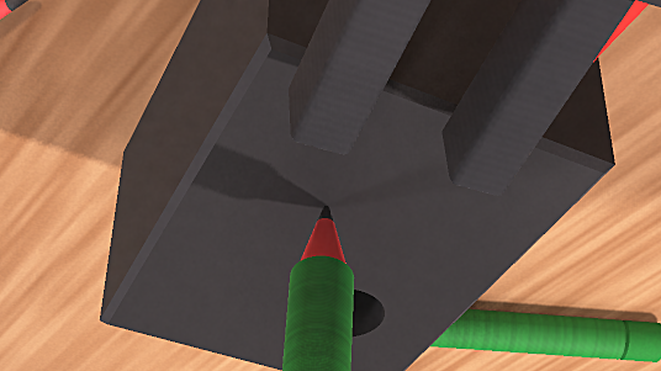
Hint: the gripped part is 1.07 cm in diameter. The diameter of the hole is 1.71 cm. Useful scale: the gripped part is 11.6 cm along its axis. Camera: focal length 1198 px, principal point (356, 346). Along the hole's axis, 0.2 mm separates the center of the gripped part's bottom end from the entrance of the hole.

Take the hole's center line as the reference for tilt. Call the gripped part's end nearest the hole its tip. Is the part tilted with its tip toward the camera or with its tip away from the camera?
It's tilted 6° with its tip away from the camera.

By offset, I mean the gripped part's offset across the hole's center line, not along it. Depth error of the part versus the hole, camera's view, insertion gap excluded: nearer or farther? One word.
nearer

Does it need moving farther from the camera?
Yes.
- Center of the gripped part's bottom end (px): (326, 207)
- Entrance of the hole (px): (341, 313)
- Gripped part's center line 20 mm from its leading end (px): (321, 292)
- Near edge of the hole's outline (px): (342, 288)
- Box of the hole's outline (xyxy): [298, 288, 384, 337]
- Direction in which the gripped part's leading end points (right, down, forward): [0.03, -0.77, 0.64]
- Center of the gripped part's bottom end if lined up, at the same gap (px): (341, 314)
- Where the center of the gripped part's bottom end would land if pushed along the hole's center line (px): (326, 206)
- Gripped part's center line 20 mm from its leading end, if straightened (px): (324, 300)
